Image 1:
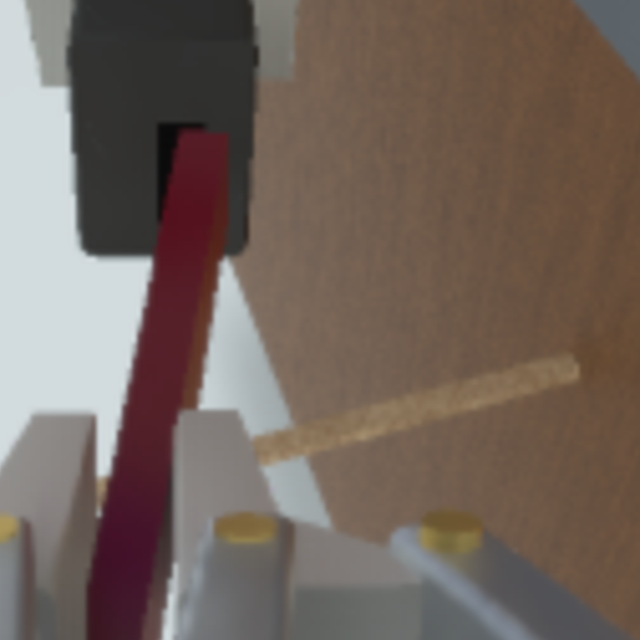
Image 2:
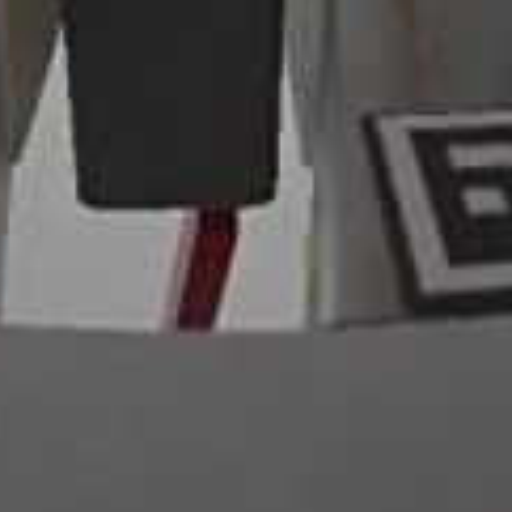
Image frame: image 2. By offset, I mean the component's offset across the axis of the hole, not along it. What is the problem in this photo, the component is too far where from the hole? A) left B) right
B
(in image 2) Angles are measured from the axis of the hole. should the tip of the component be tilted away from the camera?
yes
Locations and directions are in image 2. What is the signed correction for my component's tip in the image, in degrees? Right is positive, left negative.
-8.5°
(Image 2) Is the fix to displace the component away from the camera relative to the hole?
Yes
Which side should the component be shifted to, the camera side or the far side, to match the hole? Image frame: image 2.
The far side, 5.9 mm.
